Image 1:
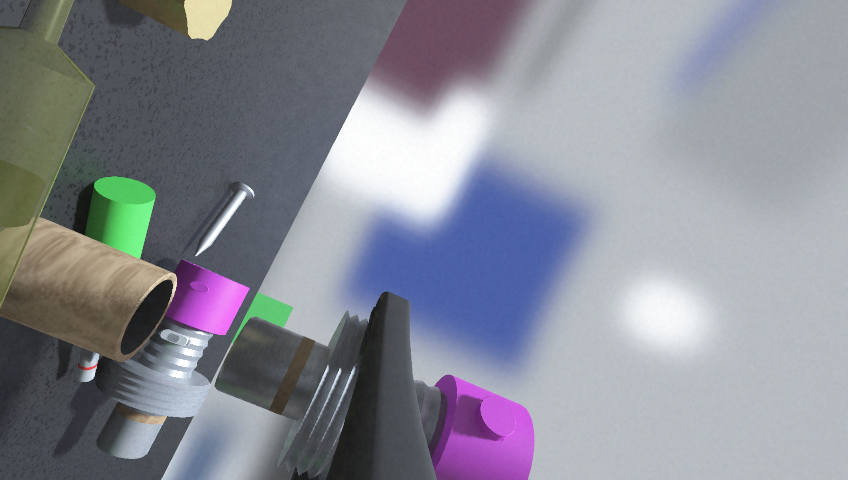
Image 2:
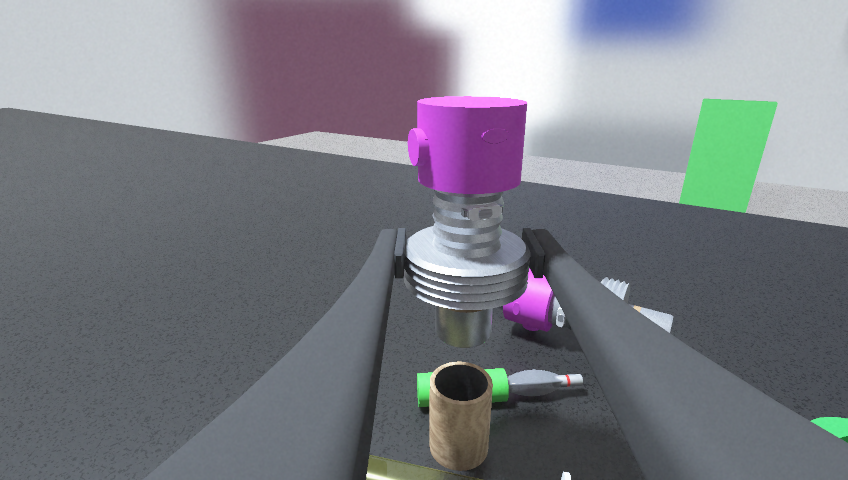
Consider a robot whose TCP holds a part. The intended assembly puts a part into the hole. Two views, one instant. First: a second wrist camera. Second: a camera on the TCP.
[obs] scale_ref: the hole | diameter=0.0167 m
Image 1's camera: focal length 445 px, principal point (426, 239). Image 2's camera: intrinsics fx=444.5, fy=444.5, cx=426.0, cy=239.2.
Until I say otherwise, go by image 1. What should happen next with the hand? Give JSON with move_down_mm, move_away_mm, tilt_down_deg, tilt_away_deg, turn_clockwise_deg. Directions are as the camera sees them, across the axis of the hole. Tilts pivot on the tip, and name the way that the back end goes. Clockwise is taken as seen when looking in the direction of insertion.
{"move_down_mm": 0.0, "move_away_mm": 0.0, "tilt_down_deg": 0, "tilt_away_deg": 0, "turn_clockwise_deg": 0}
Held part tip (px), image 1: (234, 351)
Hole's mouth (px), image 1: (148, 316)
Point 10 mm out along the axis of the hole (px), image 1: (195, 335)
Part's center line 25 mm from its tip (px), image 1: (342, 394)
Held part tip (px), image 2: (463, 331)
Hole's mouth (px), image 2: (461, 381)
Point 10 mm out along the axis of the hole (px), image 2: (462, 355)
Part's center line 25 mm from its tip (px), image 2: (465, 255)
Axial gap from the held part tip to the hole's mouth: 18.7 mm
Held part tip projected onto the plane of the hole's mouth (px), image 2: (461, 381)
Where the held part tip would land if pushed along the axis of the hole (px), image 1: (148, 316)
